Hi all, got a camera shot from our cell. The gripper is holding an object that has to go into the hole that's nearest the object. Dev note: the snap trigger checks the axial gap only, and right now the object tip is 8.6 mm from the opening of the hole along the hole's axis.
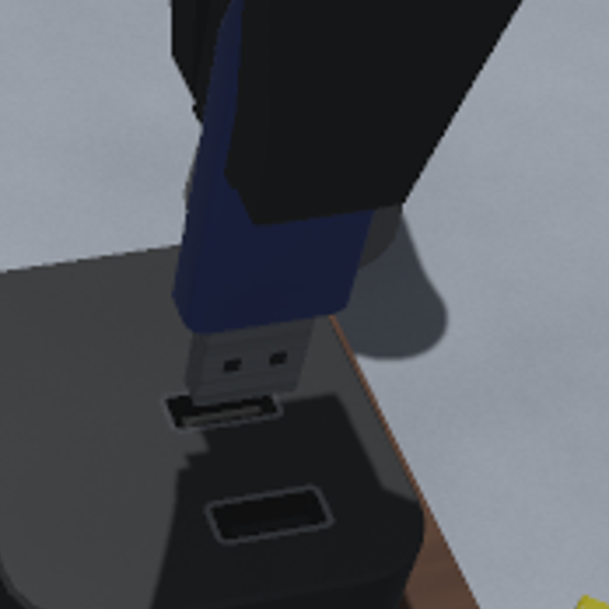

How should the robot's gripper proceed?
Move the object 1.5 mm to the left and 5.3 mm away from the viewer. Then slide it straight in.

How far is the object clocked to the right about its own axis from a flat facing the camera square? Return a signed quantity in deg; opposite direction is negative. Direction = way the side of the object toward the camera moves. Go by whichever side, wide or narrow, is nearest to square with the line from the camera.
28

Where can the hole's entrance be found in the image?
[221, 406]

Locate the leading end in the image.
[239, 386]

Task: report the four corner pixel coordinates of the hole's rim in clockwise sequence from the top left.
[163, 398], [265, 382], [279, 413], [176, 429]

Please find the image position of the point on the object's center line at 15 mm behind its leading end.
[264, 280]

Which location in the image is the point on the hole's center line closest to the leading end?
[233, 351]

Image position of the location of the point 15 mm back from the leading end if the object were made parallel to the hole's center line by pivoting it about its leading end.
[264, 280]

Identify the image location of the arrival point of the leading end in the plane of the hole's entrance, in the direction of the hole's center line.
[226, 440]

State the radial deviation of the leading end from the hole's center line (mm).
5.5
